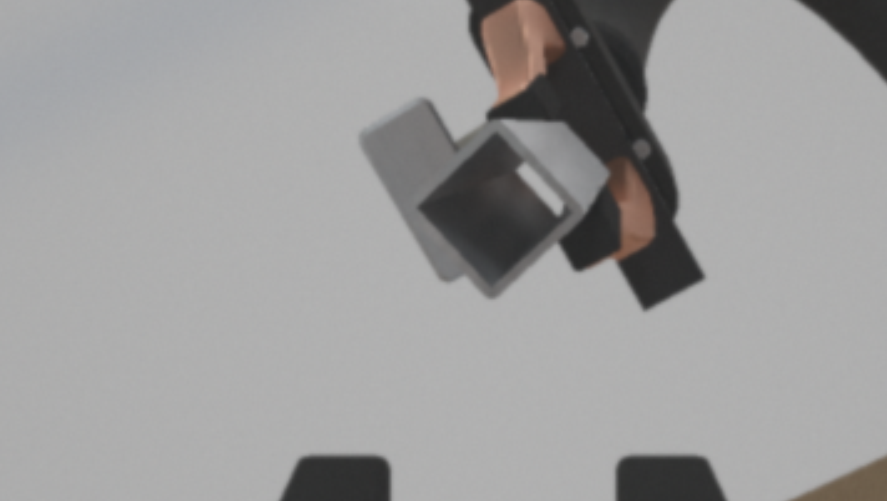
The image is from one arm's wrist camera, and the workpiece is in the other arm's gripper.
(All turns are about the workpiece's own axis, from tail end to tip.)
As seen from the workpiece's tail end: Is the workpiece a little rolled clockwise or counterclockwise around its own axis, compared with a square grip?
clockwise
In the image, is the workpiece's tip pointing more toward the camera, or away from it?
toward
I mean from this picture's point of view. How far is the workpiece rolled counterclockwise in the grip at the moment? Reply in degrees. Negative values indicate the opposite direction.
13.5
